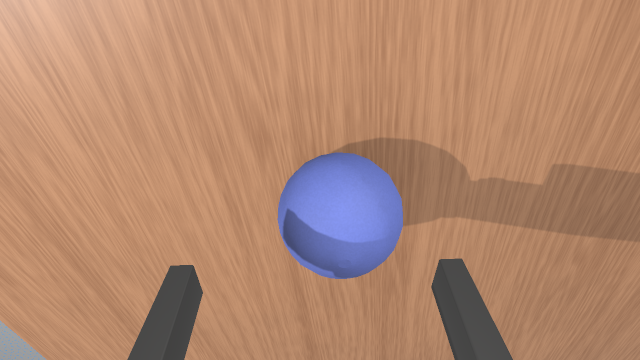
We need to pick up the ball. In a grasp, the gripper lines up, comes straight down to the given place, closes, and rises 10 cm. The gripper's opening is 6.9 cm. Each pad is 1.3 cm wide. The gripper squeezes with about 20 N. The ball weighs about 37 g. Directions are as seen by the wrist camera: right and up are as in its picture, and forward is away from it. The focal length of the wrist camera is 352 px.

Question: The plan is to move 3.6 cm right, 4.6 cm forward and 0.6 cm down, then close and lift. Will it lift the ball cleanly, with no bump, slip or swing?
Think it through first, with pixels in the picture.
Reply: Open fingertips: (321, 262) and (484, 258)
Their height above the table: 3.1 cm
Way in: a finger hits the ball at (321, 273).
Answer: No
